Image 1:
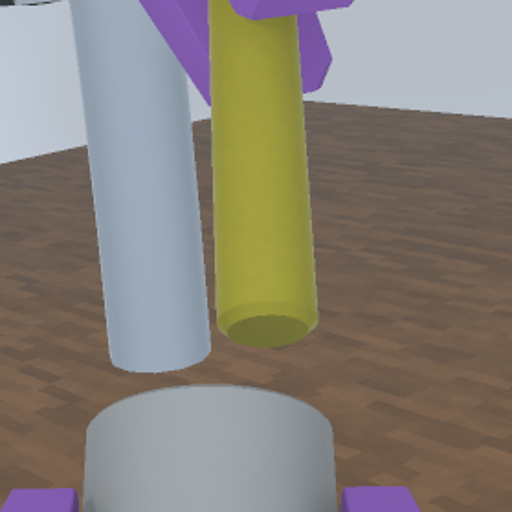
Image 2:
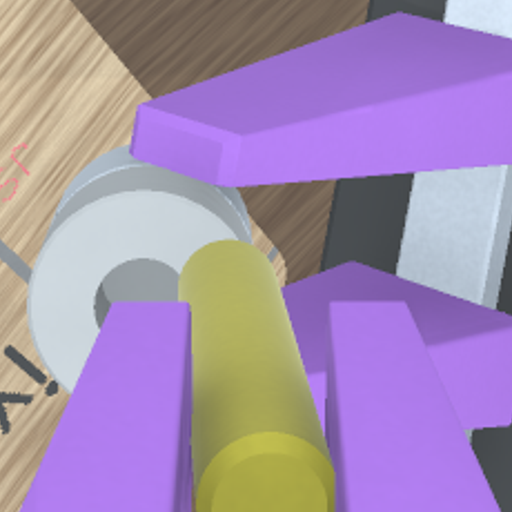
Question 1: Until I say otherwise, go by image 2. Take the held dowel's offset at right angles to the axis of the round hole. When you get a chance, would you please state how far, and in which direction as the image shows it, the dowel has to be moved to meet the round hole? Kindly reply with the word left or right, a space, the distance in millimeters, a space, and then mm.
left 7.1 mm
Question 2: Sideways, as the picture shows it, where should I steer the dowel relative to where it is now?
Further left
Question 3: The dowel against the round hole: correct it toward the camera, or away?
away
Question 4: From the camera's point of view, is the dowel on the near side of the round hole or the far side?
The near side.
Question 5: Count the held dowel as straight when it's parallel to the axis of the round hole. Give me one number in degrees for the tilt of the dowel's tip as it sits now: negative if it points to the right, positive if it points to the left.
+3°
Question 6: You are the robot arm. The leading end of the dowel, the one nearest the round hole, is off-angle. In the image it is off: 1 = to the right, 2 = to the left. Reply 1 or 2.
2
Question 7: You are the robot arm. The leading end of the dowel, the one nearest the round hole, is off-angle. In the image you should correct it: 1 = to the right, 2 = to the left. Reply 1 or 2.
1
